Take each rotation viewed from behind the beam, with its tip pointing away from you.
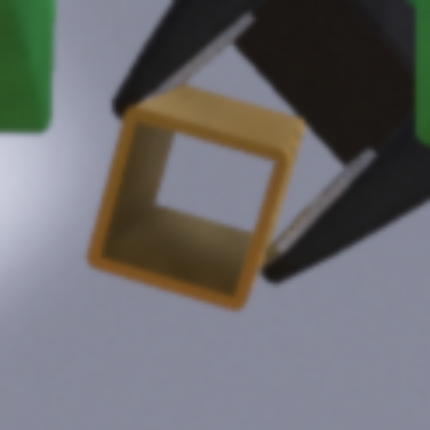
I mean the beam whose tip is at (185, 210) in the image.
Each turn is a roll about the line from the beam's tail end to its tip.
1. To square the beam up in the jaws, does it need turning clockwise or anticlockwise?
anticlockwise
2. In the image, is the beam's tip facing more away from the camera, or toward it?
toward
